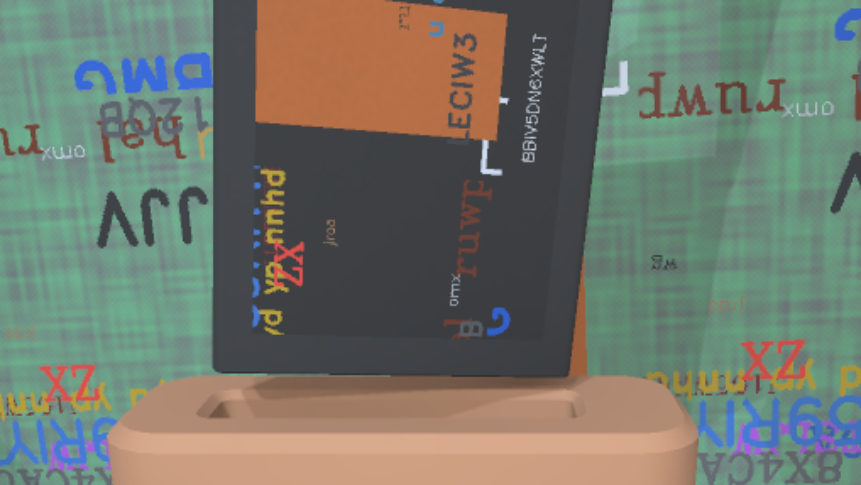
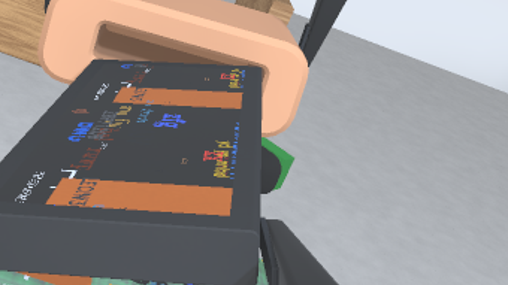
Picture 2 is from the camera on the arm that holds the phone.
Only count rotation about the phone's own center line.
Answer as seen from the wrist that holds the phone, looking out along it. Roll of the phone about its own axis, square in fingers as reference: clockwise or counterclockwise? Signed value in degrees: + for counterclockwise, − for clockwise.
-2.3
